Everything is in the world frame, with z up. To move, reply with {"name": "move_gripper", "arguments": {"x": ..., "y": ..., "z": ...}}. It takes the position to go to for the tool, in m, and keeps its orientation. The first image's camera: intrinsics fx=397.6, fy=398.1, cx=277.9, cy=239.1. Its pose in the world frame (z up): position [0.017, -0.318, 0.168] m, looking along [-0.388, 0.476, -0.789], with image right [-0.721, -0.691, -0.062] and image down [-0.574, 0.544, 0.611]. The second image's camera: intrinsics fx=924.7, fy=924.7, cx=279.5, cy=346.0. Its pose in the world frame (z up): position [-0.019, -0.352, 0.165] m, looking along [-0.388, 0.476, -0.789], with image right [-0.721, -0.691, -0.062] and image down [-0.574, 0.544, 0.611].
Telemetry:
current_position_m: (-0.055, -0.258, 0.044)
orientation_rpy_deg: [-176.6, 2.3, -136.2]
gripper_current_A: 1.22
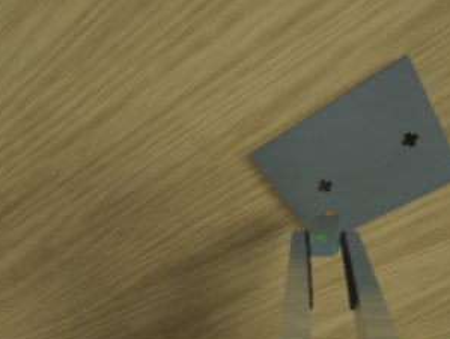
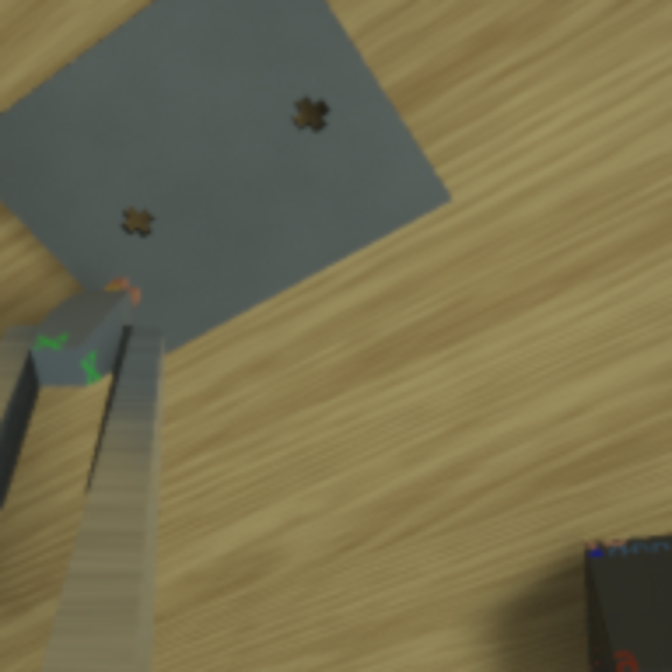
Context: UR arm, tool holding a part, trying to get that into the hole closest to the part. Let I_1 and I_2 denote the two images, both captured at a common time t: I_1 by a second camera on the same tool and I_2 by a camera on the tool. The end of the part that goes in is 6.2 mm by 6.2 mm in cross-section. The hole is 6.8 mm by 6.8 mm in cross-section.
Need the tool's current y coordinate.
-0.258 m

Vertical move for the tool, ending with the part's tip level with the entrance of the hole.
{"name": "move_gripper", "arguments": {"x": -0.055, "y": -0.258, "z": 0.022}}

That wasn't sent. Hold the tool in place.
{"name": "move_gripper", "arguments": {"x": -0.055, "y": -0.258, "z": 0.044}}
